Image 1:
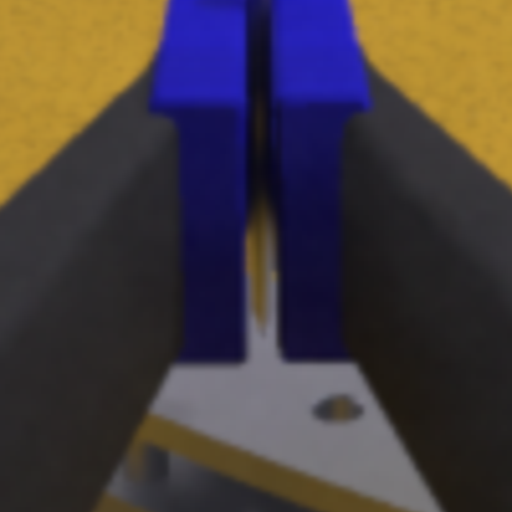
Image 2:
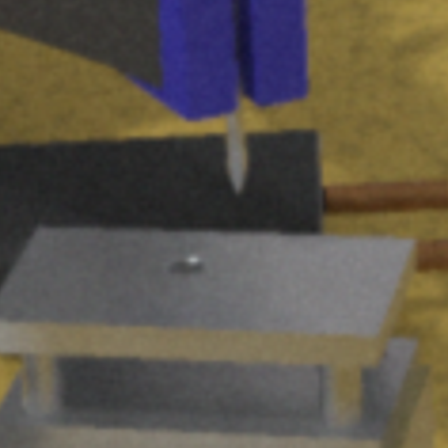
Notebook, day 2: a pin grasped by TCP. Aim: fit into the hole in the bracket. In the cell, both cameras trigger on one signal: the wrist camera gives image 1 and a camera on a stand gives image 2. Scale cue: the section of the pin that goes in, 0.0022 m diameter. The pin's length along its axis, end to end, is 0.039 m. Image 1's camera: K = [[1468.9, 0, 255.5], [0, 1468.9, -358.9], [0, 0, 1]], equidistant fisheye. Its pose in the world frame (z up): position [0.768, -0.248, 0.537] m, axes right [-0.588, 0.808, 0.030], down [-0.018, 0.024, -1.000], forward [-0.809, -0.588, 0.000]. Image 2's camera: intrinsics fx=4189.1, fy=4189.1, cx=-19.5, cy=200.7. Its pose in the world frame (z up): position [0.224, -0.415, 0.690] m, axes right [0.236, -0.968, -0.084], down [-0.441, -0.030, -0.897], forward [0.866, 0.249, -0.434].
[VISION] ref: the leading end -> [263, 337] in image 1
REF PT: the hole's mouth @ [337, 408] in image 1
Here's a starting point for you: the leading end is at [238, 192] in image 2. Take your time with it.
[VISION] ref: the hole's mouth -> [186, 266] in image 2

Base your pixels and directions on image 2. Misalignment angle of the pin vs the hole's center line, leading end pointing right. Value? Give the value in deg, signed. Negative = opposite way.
0
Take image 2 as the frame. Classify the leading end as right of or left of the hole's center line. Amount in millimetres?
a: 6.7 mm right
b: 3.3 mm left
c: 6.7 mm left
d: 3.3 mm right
a
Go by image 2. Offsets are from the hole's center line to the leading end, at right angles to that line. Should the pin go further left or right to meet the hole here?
left
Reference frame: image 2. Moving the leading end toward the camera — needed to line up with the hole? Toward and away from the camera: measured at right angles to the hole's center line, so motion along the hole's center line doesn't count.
Yes
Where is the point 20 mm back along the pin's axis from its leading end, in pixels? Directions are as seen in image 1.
[260, 148]
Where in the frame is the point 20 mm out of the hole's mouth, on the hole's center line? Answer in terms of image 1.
[338, 230]
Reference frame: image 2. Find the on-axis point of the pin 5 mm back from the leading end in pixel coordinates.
[236, 153]
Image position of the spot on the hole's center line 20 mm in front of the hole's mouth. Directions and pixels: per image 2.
[177, 109]
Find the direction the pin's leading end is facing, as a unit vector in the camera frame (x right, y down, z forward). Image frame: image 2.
[0.07, 0.93, 0.37]
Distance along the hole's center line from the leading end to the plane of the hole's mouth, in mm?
8.2 mm
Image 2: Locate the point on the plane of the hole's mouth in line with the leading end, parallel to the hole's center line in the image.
[241, 255]
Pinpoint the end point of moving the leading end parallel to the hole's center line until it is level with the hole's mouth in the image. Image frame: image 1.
[264, 407]
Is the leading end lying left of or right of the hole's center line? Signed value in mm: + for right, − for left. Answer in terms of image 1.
-7.0
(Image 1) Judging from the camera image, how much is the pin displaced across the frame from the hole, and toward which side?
7.0 mm toward the left
